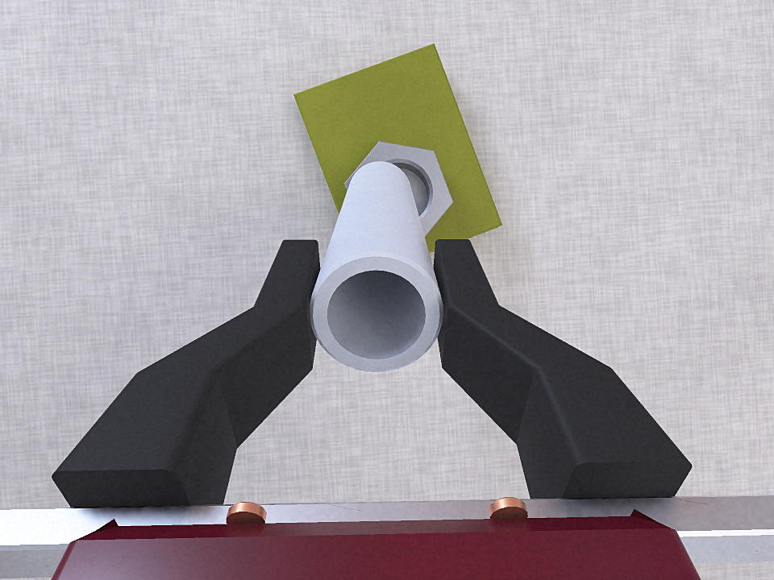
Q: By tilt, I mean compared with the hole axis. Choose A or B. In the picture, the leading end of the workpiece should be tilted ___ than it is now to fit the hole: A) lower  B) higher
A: A
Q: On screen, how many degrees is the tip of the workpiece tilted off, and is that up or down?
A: 22°, up
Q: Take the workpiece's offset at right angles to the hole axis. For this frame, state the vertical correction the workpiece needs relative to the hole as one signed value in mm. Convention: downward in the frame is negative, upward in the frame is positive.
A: +2.5 mm
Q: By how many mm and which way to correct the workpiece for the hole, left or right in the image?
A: 9.4 mm right
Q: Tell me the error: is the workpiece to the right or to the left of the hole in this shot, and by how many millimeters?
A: To the left, 9.4 millimeters
